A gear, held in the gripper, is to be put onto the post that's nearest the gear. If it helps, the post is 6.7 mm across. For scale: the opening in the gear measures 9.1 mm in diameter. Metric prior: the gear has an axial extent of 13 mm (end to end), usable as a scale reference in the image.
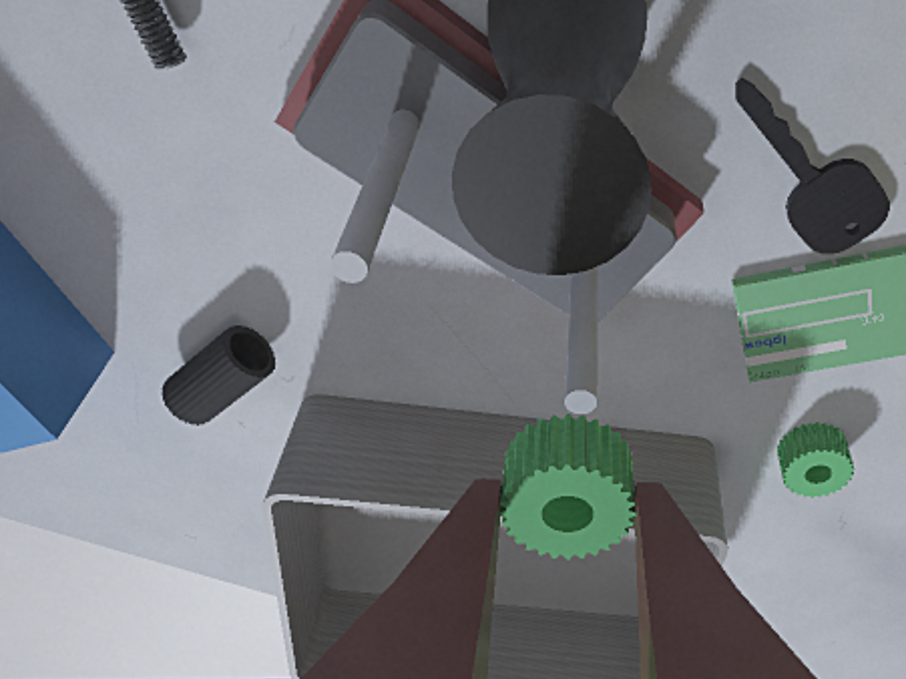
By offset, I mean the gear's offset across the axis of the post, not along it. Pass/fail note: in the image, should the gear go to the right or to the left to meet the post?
To the right

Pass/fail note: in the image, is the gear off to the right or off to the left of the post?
Off to the left

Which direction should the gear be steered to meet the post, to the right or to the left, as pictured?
It should be steered to the right.

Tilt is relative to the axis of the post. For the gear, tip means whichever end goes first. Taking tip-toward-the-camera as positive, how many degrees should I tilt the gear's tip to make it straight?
3 degrees

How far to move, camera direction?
4.3 mm away from the camera.

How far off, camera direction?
4.3 mm too close to the camera.

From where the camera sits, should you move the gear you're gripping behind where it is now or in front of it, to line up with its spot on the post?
Behind
